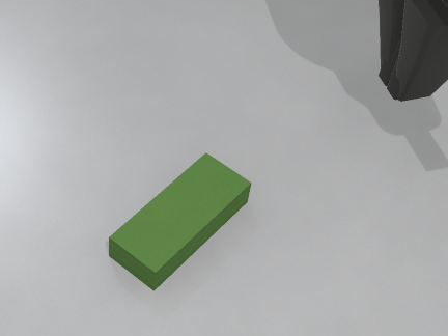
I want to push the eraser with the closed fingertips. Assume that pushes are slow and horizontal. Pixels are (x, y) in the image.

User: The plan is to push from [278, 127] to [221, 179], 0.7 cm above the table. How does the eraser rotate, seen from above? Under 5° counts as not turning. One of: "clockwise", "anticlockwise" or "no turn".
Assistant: no turn
